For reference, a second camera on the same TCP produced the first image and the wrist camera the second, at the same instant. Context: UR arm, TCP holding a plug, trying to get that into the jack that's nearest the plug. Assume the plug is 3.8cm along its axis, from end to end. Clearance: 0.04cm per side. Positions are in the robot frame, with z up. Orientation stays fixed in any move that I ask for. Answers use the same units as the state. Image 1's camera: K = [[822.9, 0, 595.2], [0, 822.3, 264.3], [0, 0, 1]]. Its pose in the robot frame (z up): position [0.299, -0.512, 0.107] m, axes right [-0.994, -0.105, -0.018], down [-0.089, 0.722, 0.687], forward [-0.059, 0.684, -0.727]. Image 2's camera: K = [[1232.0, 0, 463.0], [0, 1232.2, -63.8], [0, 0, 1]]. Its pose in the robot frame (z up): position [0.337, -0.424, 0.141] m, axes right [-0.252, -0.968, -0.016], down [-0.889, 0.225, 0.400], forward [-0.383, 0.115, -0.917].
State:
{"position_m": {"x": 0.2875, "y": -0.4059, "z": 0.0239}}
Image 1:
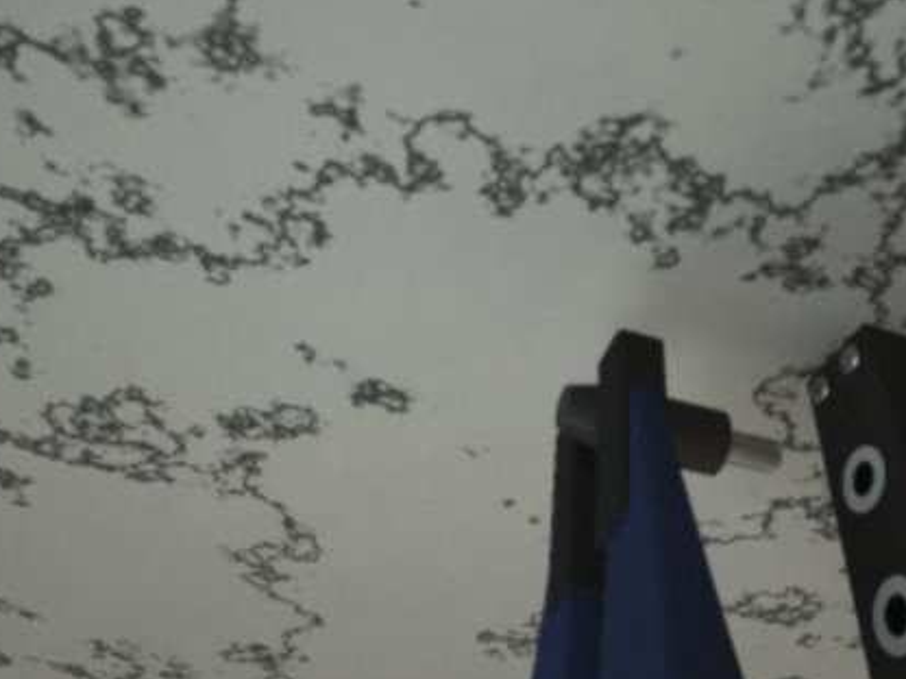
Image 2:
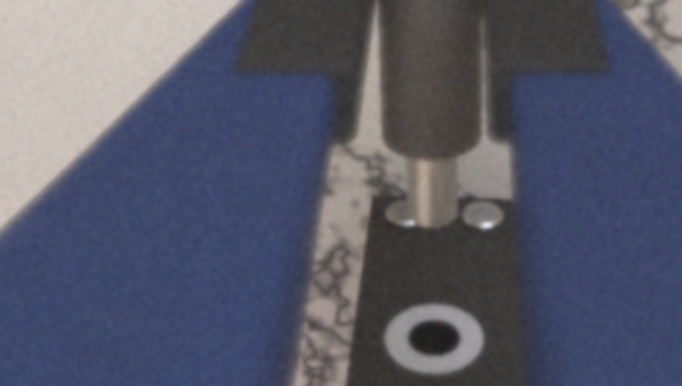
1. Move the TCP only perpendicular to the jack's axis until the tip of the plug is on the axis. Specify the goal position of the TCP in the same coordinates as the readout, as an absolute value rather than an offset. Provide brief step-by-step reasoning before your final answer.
Now at {"x": 0.2875, "y": -0.4059, "z": 0.0239}
Move by {"x": -0.0001, "y": -0.0003, "z": 0.0000}
x: 0.2875 - 0.0001 = 0.2874
y: -0.4059 - 0.0003 = -0.4062
z: 0.0239 + 0.0000 = 0.0239
So: {"x": 0.2874, "y": -0.4062, "z": 0.0239}
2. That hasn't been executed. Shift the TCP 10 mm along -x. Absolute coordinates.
{"x": 0.2775, "y": -0.4059, "z": 0.0239}
